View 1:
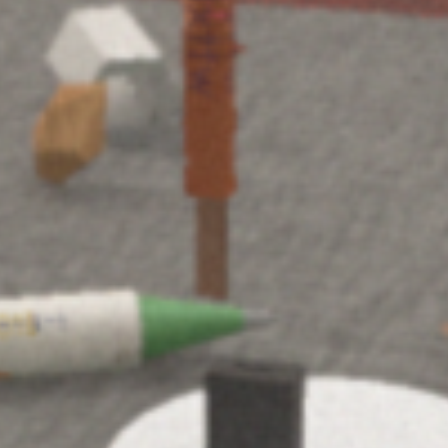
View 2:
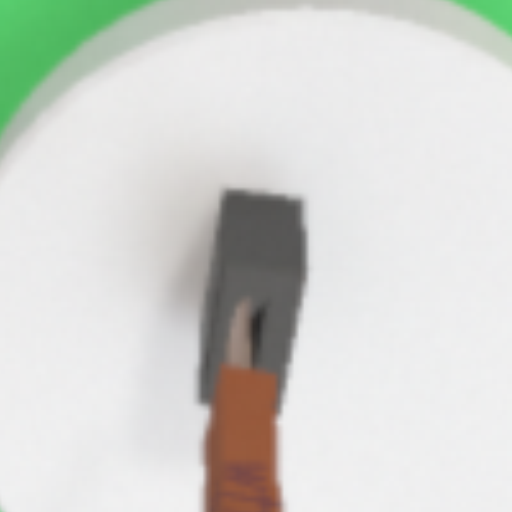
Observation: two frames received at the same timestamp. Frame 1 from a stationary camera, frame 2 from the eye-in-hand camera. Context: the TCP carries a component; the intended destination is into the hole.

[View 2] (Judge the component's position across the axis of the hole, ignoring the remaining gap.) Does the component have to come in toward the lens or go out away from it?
out
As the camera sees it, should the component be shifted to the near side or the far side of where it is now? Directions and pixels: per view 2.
the far side
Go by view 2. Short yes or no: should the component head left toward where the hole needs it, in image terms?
No
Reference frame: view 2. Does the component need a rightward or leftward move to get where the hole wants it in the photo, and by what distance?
Rightward, 1.1 mm
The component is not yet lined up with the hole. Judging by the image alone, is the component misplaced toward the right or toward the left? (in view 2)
Toward the left
